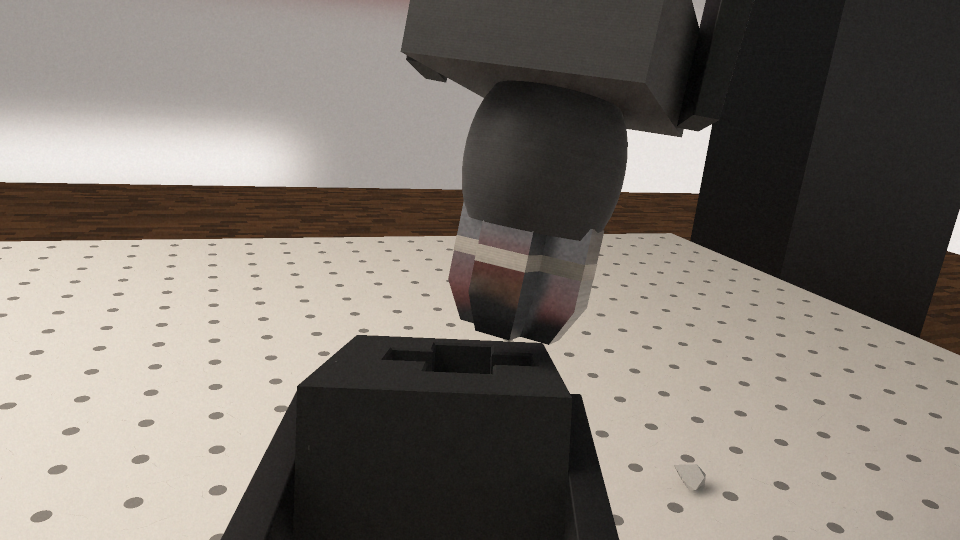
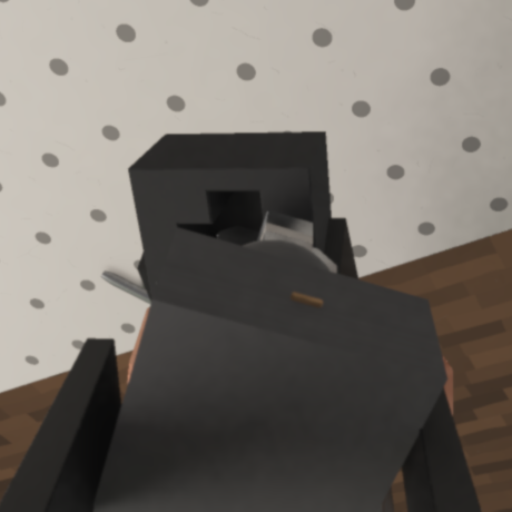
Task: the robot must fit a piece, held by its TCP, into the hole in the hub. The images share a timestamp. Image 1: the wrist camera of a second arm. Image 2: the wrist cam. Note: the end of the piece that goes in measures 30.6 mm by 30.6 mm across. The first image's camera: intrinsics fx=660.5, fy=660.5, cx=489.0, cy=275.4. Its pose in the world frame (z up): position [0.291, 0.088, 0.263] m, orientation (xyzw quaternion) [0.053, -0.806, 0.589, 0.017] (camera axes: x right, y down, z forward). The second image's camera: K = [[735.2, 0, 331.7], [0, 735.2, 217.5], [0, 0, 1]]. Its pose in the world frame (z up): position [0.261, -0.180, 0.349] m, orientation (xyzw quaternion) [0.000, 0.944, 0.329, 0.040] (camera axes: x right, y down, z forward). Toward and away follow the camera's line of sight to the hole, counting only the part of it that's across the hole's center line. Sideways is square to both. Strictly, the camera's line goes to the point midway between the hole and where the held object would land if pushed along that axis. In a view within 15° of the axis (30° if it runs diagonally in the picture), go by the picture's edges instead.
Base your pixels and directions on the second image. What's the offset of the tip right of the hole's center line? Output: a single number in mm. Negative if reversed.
+8.2
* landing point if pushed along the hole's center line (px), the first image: (508, 356)
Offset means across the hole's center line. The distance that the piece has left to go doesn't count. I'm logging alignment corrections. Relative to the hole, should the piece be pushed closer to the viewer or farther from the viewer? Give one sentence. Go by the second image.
It should be pushed farther from the viewer.
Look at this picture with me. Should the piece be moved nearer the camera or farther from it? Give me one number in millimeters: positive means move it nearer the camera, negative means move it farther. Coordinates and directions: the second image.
-7.5 mm
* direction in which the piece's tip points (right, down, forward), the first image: [-0.20, 0.97, 0.12]
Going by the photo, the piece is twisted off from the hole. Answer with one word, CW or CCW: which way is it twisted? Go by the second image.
CW
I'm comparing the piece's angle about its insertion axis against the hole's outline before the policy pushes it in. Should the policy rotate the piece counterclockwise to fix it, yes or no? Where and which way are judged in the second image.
Yes.
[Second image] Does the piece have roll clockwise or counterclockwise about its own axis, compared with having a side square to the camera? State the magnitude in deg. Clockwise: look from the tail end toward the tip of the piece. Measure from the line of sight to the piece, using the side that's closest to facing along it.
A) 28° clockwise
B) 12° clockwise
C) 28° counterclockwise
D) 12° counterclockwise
B
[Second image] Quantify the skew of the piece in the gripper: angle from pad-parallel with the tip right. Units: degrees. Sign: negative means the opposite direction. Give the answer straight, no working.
0
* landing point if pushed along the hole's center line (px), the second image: (278, 239)
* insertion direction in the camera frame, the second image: [0.14, -0.42, 0.90]
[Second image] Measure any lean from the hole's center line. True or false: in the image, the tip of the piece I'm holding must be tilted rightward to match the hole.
True
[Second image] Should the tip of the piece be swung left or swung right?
It should be swung right.
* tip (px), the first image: (509, 329)
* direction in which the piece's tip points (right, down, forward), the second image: [-0.02, -0.46, 0.89]
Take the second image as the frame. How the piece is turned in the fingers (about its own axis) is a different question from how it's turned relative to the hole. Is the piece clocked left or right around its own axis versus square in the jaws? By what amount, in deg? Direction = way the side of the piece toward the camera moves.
17° right
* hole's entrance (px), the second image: (240, 247)
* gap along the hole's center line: 6.2 mm
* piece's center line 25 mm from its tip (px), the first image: (532, 223)
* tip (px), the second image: (273, 250)
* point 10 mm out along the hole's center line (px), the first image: (463, 312)
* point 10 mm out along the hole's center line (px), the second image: (231, 265)
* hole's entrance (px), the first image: (461, 356)
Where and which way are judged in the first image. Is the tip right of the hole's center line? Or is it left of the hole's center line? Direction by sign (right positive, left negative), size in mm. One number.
+10.8
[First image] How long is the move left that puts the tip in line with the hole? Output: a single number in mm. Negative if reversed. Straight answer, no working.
+10.8
